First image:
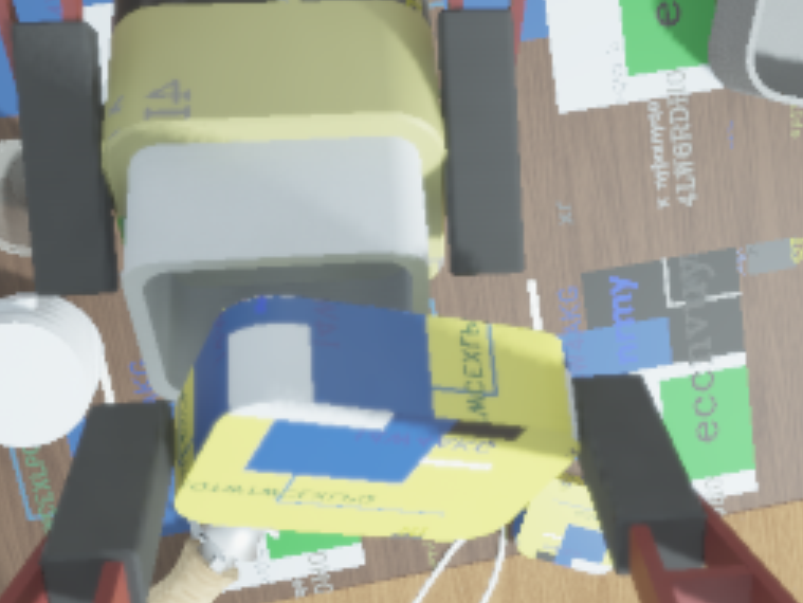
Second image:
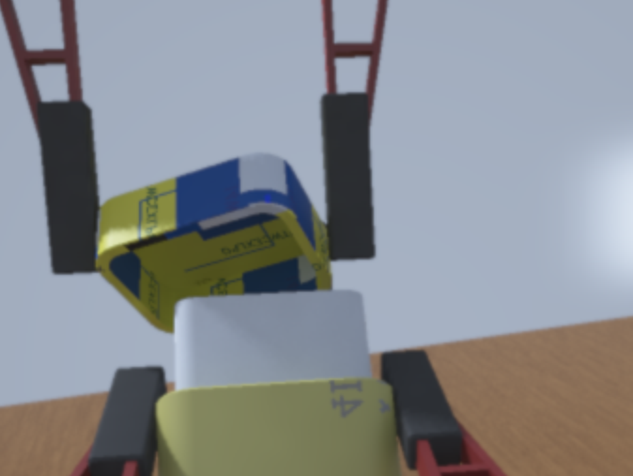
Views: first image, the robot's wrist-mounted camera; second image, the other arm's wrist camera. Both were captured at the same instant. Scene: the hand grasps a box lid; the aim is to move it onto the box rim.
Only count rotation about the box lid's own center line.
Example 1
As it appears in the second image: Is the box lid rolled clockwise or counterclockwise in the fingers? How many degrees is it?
21° counterclockwise
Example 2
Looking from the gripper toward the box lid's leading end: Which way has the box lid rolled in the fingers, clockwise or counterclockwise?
clockwise
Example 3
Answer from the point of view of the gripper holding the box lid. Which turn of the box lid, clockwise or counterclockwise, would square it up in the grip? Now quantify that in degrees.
21° counterclockwise
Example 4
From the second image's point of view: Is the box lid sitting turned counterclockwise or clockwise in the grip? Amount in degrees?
21° counterclockwise
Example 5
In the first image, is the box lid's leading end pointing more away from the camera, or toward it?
away
